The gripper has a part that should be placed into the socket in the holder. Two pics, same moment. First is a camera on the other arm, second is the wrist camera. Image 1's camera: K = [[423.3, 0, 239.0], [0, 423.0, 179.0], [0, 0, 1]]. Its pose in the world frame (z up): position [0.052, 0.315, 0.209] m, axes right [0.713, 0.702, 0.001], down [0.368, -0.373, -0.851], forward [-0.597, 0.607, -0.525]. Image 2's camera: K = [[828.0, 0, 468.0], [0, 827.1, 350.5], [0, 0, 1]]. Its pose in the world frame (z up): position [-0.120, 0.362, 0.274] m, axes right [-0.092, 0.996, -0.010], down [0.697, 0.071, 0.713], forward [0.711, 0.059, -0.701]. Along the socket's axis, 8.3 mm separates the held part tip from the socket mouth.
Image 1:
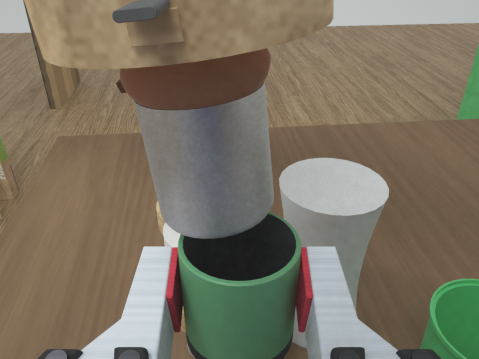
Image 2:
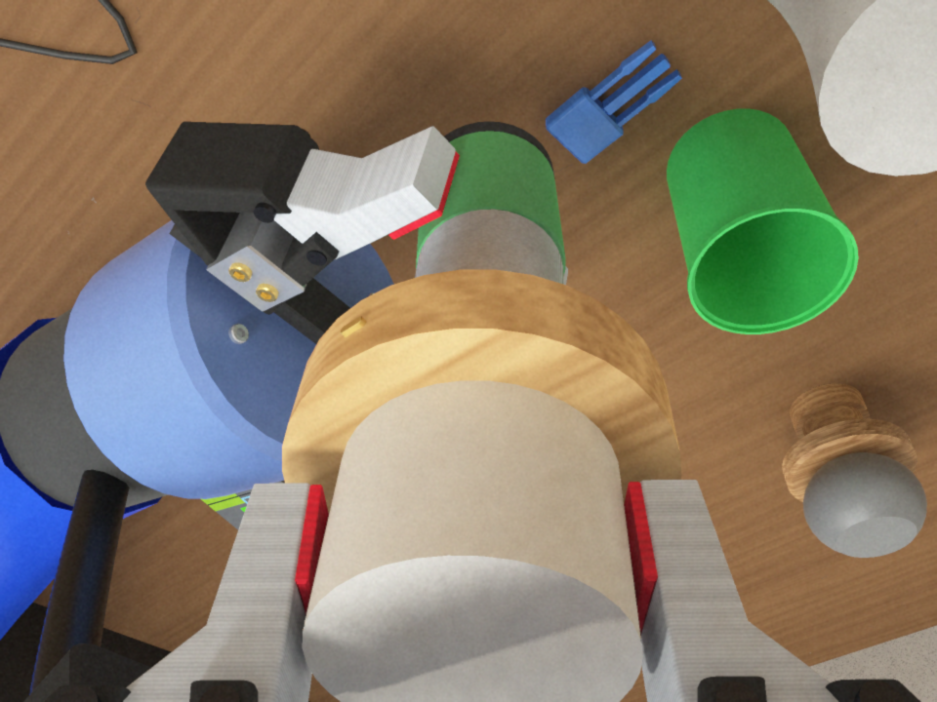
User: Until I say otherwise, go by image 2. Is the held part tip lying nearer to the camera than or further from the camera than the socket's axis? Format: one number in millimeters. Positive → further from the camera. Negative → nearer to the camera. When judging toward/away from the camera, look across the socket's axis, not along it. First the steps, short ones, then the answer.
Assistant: Image 2: tip at (489, 269), socket at (490, 269)
Image 1: tip at (218, 205), socket at (239, 240)
Let g be the gap along the axis, d the offset away from image 2's camera, and s the offset to the right in image 2
s ≈ -0.2 mm
In image 2 it looks 0.0 mm out along the axis: 0.63 g + 0.77 d = 0.0
In image 1 it looks 8.9 mm out along the axis: 0.78 g - 0.38 d + 0.5 s = 8.9
Solving: g = 8.2 mm, d = -6.7 mm
Answer: -6.7

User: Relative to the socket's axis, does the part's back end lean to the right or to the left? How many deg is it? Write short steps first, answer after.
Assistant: Tip at (489, 269)
50 mm back along its center line: (481, 451)
If it were straight, that would be at (496, 472)
The difference has a component of 14.4 px to the left
At about 6.46 px/mm, that's 14.4 / 6.46 = 2.2 mm
Its back end leans asin(2.2 / 50) = 3° that way, so its tip points to the right
Answer: Left, 3 deg

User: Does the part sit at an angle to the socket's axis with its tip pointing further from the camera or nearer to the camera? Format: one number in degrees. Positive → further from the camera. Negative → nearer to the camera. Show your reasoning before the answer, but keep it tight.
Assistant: Tip at (489, 269)
50 mm back along its center line: (481, 451)
If it were straight, that would be at (496, 472)
The difference has a component of 20.3 px nearer to the camera
At about 3.96 px/mm, that's 20.3 / 3.96 = 5.1 mm
Its back end leans asin(5.1 / 50) = 6° that way, so its tip points further from the camera
Answer: 6
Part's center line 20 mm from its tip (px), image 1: (206, 134)
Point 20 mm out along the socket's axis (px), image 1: (239, 173)
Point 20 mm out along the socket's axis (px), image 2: (493, 334)
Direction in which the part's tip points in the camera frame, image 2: [0.05, -0.63, 0.77]
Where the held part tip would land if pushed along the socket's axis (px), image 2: (489, 244)
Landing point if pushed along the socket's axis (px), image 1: (218, 231)

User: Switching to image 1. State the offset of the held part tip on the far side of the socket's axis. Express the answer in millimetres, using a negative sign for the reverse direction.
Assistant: 4.0

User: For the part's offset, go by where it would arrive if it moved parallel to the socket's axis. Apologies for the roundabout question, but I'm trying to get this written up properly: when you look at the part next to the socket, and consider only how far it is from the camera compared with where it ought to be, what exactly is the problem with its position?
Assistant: It's too far from the camera
